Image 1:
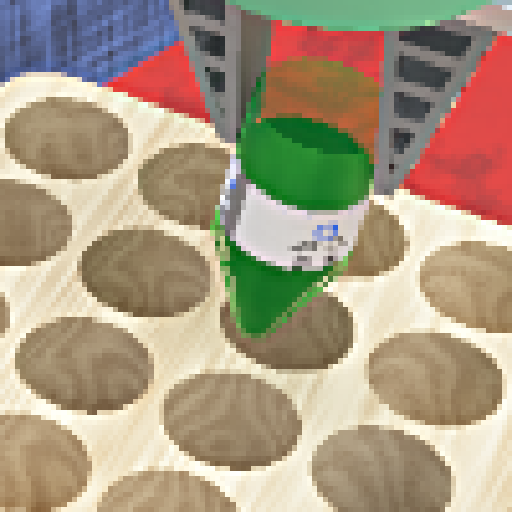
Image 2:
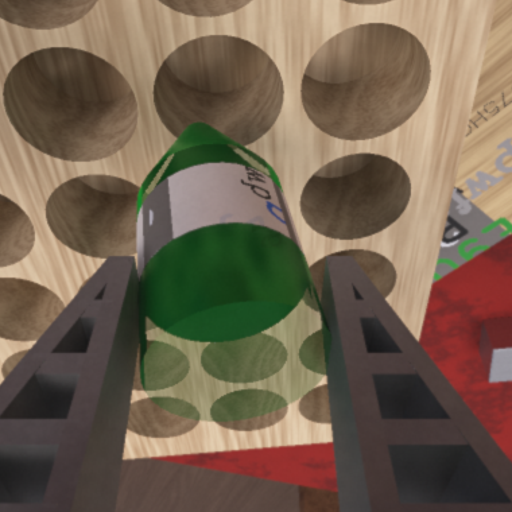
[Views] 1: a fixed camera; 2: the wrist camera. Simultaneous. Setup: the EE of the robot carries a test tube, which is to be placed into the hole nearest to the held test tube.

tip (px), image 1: [252, 328]
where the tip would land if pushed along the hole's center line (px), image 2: [198, 128]
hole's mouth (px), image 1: [288, 324]
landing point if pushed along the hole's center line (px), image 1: [250, 337]
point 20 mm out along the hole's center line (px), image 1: [303, 245]
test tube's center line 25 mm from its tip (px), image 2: [212, 214]
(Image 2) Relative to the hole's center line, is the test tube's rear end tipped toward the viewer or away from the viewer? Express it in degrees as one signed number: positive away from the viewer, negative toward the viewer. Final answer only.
-1.0
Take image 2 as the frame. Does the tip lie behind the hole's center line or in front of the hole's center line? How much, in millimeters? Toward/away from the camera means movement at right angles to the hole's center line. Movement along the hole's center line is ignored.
7.3 mm behind
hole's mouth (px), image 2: [219, 97]
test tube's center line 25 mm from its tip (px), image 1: [283, 232]
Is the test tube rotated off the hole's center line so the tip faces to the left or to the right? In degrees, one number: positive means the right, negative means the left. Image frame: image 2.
-5.5
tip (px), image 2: [198, 135]
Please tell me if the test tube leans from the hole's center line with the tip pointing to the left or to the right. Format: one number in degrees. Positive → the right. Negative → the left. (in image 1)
-5.6
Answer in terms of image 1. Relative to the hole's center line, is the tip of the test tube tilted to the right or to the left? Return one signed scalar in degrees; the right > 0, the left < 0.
-5.6
